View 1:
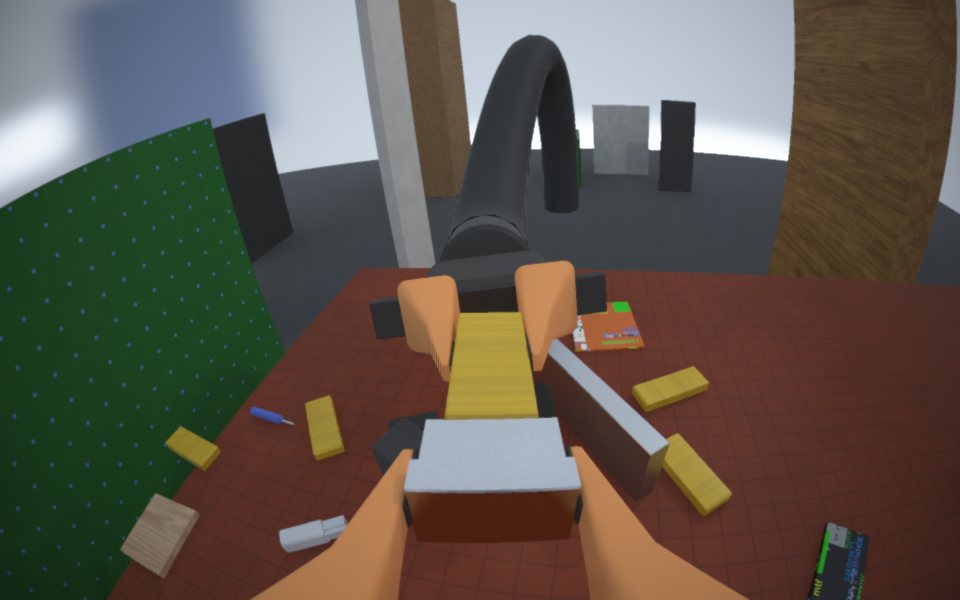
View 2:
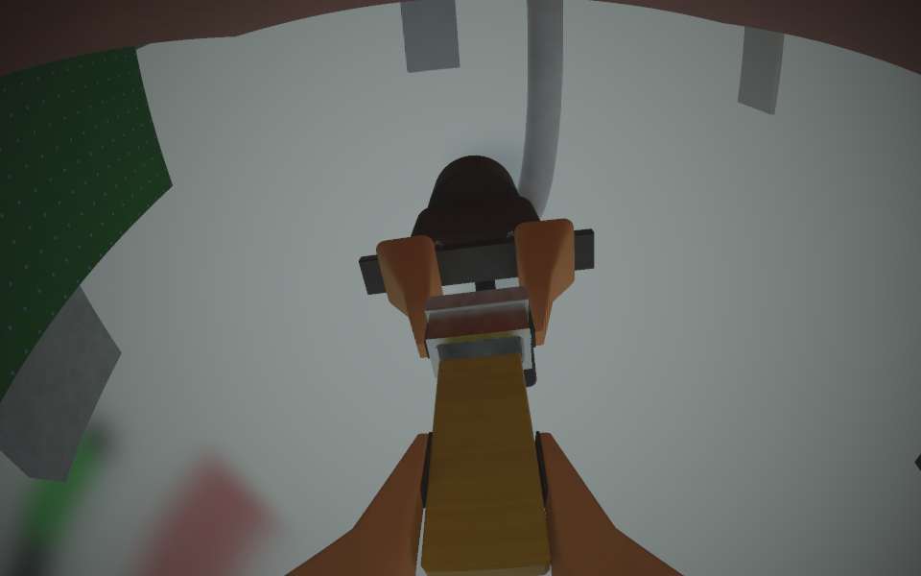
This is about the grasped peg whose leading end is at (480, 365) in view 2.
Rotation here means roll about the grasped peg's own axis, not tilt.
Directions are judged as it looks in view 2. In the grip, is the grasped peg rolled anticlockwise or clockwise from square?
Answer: Anticlockwise
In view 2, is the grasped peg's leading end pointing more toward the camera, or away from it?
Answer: Away
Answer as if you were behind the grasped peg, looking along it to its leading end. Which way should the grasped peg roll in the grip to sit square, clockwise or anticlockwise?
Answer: Clockwise
